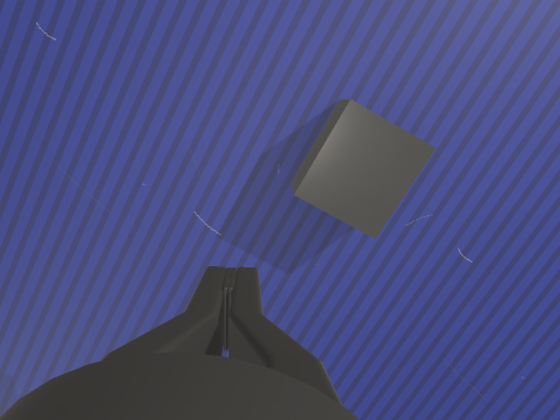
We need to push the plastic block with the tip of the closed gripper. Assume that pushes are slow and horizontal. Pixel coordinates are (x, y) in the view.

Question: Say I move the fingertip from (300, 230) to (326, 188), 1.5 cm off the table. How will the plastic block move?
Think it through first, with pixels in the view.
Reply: In the view, it goes mostly up.
The center of mass is at (357, 167).
The push's line passes left of the center of mass.
Pushing up, left of the center of mass, turns it clockwise.
Answer: It slides, and turns clockwise by about 10° (seen from above).
